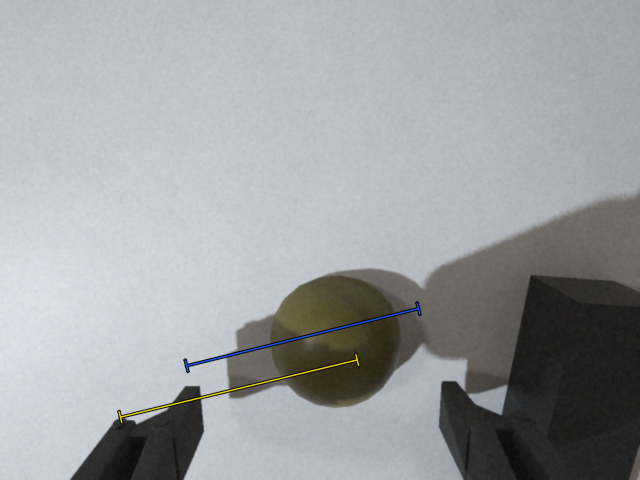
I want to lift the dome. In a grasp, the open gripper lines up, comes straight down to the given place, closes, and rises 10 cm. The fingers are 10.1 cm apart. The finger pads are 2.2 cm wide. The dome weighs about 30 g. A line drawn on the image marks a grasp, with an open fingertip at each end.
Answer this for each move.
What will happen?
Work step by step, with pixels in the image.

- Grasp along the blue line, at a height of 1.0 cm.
Open fingertips: (186, 365) and (418, 308)
Way in: clear.
The fingers overlap it by 1.9 cm from their tips.
Width at the pads: 5.4 cm
Once gripped, the pads press on it about 20° from head-on.
Weight: about 30 g
Center of mass: (336, 349), 0.8 cm horizontally from the middle of where it's gripped
The pads can hold that.
Answer: It's held firmly, and lifts cleanly.
